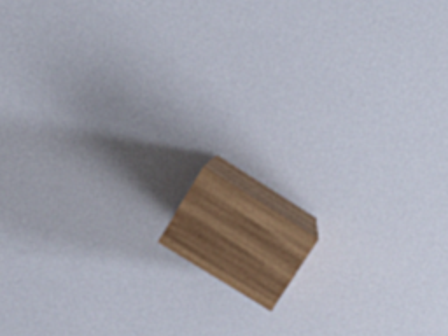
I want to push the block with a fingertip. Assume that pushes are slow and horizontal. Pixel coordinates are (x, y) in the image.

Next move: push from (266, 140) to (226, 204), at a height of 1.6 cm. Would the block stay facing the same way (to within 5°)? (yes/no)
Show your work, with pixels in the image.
In the image, it goes mostly down.
The center of mass is at (242, 229). Projected to the push's height, it's at (243, 225).
The push's line passes left of the center of mass.
Pushing down, left of the center of mass, turns it counterclockwise.
Answer: no
